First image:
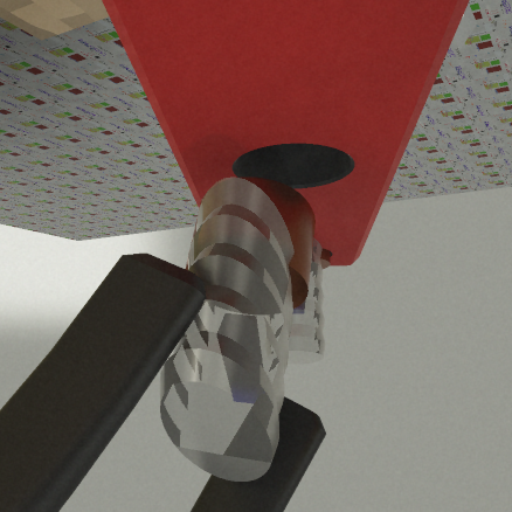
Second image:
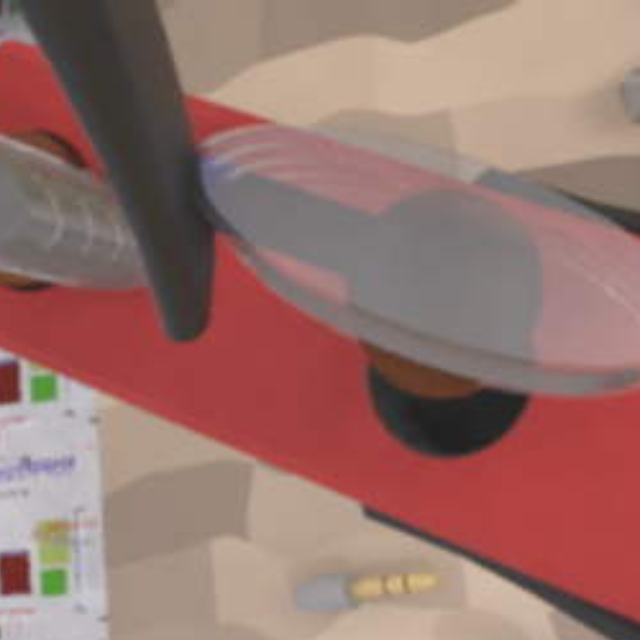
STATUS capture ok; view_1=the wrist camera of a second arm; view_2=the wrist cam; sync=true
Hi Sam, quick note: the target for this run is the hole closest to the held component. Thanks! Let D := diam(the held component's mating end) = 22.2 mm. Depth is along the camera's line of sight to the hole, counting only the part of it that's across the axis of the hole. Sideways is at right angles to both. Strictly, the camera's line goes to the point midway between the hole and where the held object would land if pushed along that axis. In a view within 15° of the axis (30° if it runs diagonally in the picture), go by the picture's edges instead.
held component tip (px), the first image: (257, 212)
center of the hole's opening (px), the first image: (292, 168)
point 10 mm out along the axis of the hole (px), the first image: (294, 217)
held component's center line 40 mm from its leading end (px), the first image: (223, 417)
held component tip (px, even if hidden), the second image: (443, 308)
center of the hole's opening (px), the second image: (449, 368)
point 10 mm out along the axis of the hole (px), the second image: (421, 361)
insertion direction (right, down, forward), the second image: [0.43, -0.08, 0.90]
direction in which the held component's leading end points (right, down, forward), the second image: [0.09, -0.09, 0.99]
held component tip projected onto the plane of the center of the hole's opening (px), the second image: (466, 316)
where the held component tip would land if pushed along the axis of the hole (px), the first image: (257, 169)
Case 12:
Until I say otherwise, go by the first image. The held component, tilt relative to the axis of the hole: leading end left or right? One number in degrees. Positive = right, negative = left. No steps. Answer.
7
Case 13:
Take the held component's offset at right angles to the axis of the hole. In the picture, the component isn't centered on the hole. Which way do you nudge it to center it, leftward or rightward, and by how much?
Rightward, 7 mm
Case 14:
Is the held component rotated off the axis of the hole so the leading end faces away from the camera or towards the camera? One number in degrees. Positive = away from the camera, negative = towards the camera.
19
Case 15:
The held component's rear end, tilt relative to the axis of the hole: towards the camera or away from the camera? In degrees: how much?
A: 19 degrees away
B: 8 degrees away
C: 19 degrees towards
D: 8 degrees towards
C
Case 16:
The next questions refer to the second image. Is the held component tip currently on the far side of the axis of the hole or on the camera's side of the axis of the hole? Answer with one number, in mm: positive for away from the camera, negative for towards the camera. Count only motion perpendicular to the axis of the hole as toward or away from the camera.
0
